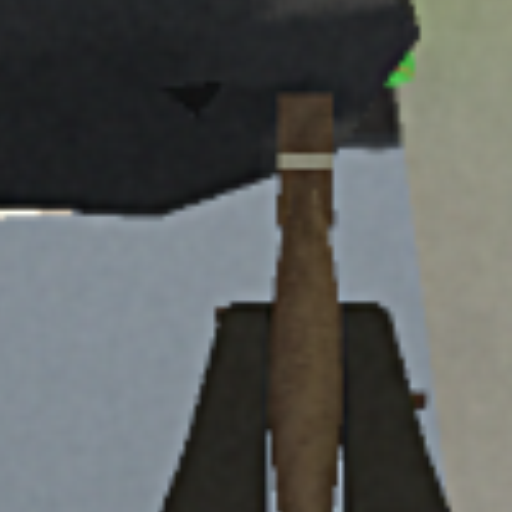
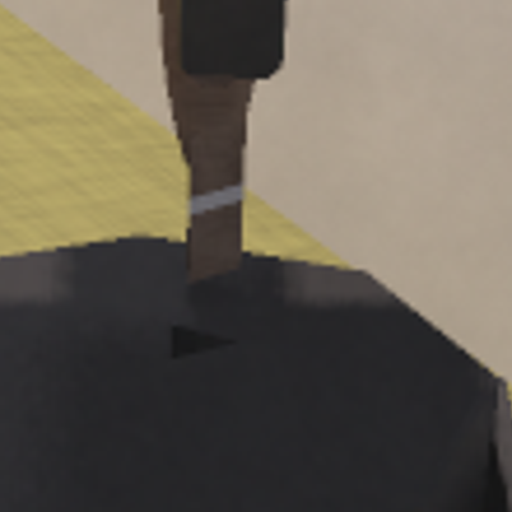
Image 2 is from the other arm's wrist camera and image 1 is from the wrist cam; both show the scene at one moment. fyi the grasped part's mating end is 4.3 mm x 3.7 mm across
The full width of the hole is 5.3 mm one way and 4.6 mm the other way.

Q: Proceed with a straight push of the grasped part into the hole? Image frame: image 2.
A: No. Swing the grasped part's tail end 8.5 degrees to the far side, pivoting on its tip. Move the grasped part 0.6 mm left and 8.9 mm to the near side. Then push it straight in.
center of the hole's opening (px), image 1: (194, 95)
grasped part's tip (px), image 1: (305, 101)
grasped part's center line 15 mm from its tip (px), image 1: (305, 281)
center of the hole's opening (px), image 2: (195, 341)
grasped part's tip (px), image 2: (204, 267)
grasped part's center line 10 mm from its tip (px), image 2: (208, 139)
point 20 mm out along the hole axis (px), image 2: (199, 45)
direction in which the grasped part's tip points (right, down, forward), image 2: [-0.01, 0.79, 0.61]
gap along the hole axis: 1.4 mm
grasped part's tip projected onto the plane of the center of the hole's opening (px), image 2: (204, 285)
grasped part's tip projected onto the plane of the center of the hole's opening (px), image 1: (303, 87)
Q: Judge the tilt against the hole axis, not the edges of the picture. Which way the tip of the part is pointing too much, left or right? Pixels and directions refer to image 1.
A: It points too much to the right.
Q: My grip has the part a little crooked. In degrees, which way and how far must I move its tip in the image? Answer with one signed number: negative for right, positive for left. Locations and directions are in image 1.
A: 8.6°
